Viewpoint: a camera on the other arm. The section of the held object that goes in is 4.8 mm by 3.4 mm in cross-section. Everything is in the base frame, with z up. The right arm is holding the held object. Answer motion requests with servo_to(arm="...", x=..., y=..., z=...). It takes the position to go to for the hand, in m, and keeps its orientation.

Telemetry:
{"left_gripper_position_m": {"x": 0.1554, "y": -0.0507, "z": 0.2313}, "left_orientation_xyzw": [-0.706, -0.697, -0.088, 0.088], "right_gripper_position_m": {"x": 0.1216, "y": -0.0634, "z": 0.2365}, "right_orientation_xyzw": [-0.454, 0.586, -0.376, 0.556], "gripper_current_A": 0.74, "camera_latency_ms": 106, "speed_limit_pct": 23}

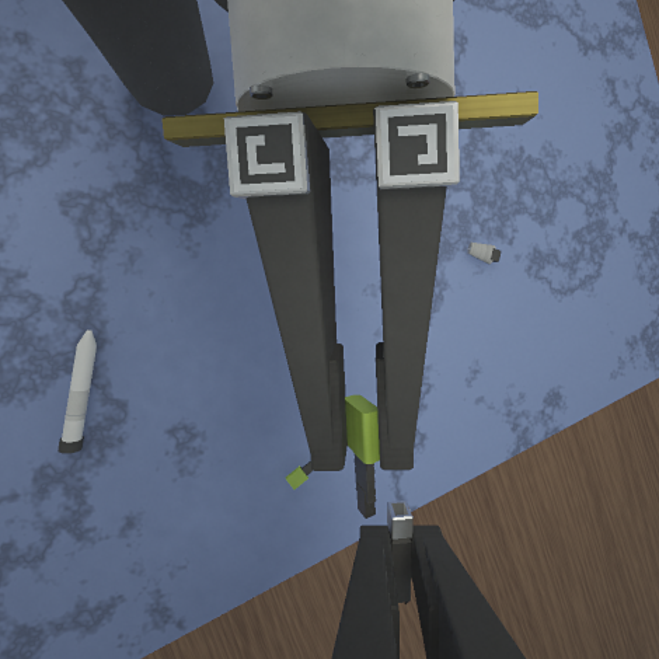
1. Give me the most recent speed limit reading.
23%
